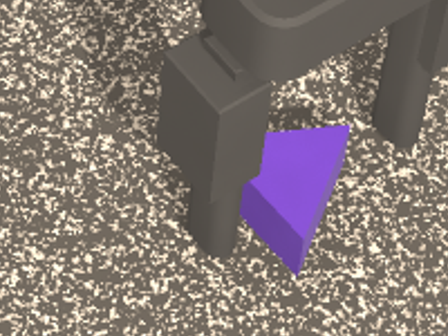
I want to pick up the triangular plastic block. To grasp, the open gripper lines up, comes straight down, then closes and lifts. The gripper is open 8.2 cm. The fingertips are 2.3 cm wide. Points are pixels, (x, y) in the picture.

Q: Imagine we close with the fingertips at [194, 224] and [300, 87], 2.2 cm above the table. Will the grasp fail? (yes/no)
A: yes
